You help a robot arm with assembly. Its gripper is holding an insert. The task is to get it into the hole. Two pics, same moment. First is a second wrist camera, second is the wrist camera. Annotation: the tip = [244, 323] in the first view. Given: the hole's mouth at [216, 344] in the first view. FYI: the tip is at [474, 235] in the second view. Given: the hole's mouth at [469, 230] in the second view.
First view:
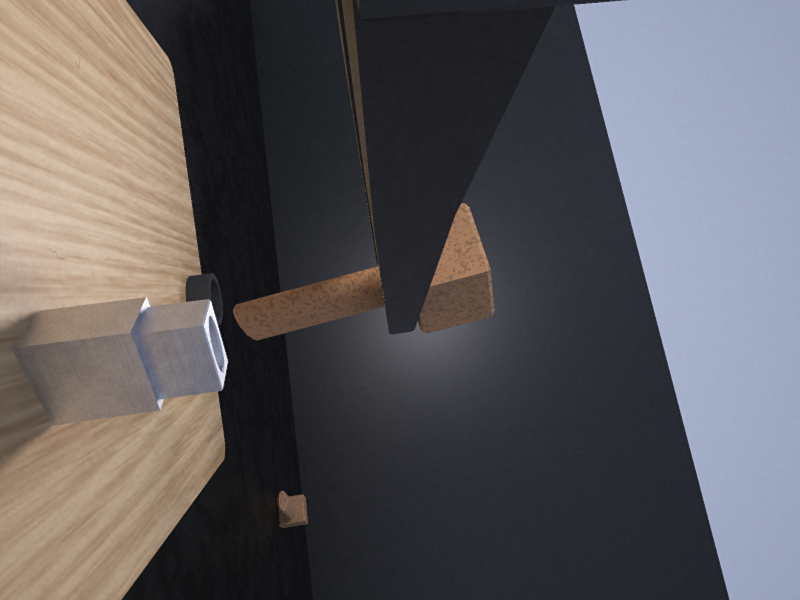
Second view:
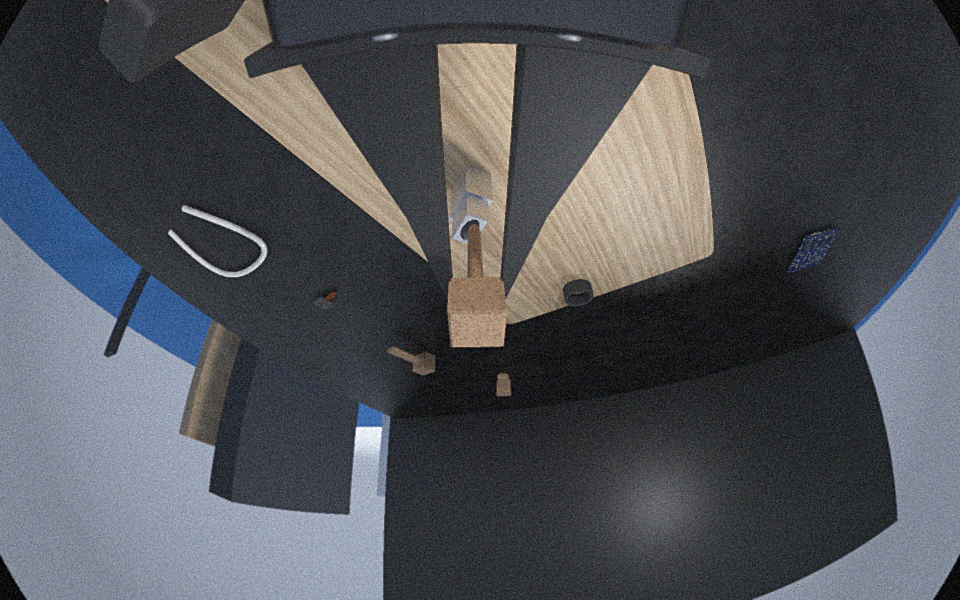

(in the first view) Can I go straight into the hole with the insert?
Not yet. Tilt the insert's tail end 7° toward the bottom of the picture and 9° further from the camera, pivoting on its tip. Twist it 25° clockwise, as seen from its tail end. Shift the insert 5 mm toward the bottom of the picture and 2 mm further from the camera. Then guide it straight in.
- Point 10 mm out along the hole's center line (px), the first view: [253, 339]
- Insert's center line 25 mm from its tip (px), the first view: [332, 300]
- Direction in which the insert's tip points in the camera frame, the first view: [-0.96, 0.26, 0.06]
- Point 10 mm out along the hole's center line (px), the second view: [469, 243]
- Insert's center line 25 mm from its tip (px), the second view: [475, 264]
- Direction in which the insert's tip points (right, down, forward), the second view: [-0.03, -0.71, 0.70]
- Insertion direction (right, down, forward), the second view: [-0.01, -0.84, 0.55]
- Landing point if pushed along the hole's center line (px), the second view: [474, 224]
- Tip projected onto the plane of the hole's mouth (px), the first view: [212, 327]
